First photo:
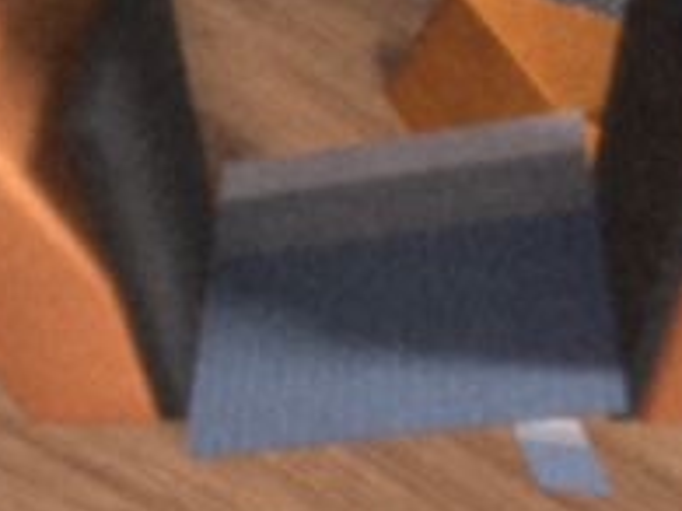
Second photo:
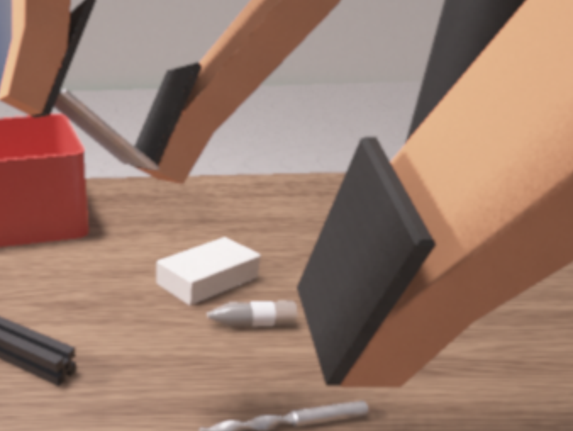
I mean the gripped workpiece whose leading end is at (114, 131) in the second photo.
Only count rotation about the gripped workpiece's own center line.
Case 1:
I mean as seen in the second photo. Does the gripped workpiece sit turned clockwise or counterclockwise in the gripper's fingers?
clockwise
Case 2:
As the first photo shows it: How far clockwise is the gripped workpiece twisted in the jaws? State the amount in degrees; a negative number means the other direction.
-12
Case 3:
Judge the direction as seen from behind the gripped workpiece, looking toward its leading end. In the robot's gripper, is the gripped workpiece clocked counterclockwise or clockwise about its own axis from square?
counterclockwise
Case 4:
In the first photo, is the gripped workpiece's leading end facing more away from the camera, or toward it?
away
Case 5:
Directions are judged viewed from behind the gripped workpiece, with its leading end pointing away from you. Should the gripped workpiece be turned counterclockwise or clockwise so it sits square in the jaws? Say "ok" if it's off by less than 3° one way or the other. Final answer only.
clockwise
